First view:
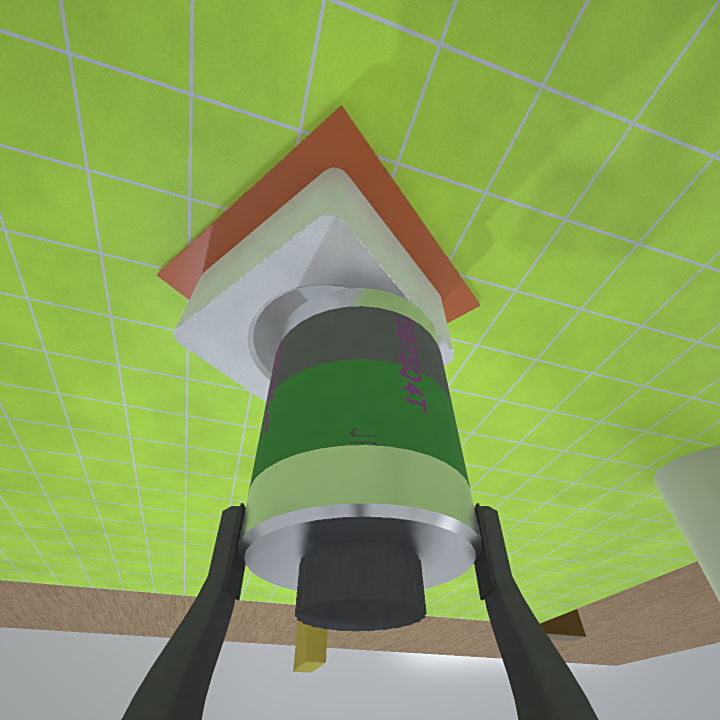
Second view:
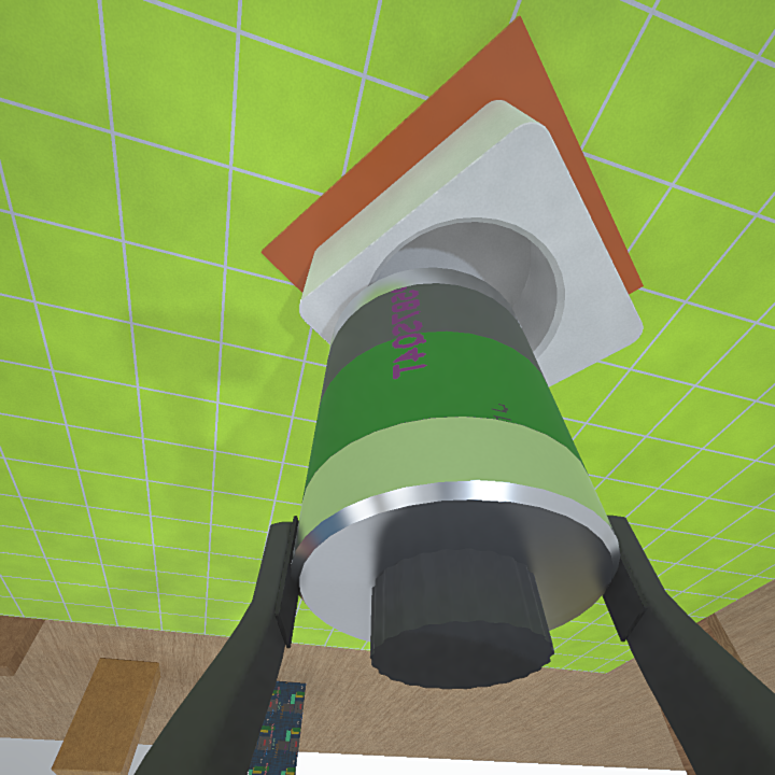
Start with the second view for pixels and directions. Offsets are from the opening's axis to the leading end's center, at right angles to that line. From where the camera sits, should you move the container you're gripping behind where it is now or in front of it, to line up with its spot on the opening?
In front
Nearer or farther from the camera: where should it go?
nearer
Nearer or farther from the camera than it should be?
farther
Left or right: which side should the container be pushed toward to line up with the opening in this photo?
right
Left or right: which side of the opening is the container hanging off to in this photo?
left
